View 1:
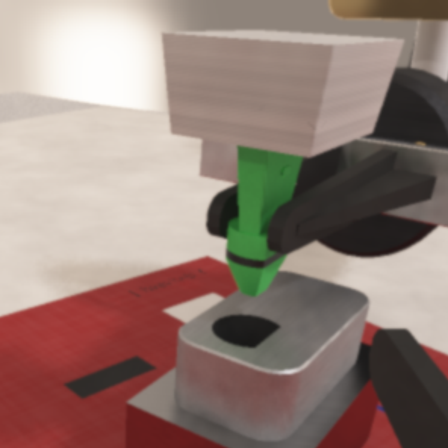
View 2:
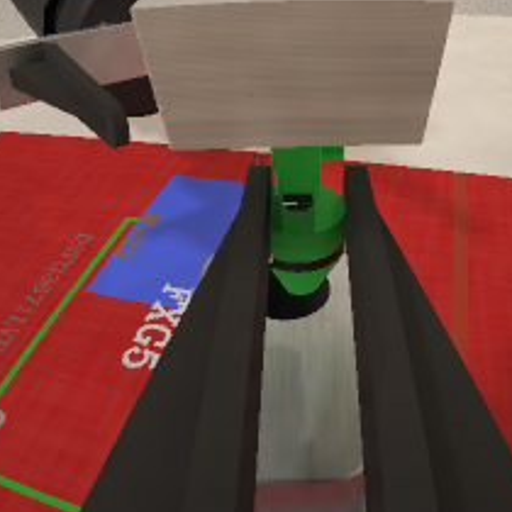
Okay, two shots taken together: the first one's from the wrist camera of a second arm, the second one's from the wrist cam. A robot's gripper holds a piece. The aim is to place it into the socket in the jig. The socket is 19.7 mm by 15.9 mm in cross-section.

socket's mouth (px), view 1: (248, 330)
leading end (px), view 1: (253, 290)
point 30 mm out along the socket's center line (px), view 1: (262, 221)
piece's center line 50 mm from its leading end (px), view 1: (280, 92)
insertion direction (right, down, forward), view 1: [-0.04, 0.86, 0.51]
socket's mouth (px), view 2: (286, 288)
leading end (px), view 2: (299, 281)
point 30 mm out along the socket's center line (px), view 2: (281, 171)
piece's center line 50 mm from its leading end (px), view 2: (294, 39)
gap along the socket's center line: 8 mm
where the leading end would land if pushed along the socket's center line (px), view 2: (300, 311)
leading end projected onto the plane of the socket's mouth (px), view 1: (250, 318)

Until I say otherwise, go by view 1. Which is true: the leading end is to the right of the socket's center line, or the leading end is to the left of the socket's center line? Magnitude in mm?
0 mm

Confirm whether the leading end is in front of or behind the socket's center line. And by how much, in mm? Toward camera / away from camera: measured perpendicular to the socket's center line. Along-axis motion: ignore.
behind, 8 mm

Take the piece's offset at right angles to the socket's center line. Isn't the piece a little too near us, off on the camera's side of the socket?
No
